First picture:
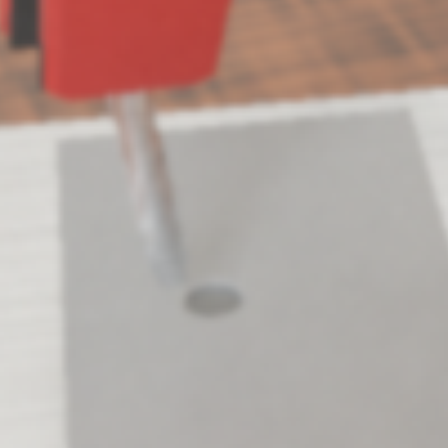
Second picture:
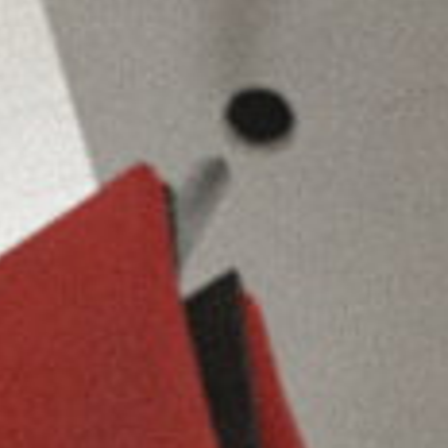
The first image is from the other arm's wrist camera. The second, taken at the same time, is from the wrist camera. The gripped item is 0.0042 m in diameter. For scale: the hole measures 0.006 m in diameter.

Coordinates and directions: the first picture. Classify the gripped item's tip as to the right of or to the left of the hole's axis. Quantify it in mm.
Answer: left, 4.0 mm

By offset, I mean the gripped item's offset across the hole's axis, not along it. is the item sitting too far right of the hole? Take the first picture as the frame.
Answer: no

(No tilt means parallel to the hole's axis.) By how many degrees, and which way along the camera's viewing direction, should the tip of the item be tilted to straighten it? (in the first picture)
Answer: 9° away from the camera

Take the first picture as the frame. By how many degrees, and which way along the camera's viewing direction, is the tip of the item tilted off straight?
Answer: 9° toward the camera

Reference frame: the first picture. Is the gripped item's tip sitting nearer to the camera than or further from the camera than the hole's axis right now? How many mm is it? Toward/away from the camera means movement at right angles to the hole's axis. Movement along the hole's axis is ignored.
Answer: nearer, 2.0 mm

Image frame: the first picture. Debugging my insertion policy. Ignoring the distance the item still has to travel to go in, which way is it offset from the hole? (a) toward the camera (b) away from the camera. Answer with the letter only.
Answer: a

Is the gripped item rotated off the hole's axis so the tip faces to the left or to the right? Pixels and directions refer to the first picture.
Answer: right

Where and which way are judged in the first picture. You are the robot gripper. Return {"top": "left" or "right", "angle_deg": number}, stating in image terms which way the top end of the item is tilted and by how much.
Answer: {"top": "left", "angle_deg": 7}
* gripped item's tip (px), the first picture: (172, 281)
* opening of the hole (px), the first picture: (212, 297)
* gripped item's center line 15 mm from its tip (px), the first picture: (141, 146)
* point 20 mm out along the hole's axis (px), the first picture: (200, 131)
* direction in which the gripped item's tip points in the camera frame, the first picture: [0.17, 0.82, 0.54]
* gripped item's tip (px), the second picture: (215, 171)
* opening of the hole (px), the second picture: (259, 120)
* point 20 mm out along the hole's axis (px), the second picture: (239, 257)
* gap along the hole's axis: 3.9 mm
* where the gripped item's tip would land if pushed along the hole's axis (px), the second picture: (219, 147)
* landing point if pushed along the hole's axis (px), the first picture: (175, 311)

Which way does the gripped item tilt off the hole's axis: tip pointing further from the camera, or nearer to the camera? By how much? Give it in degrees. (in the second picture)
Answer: further, 6 degrees

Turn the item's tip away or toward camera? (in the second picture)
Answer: toward
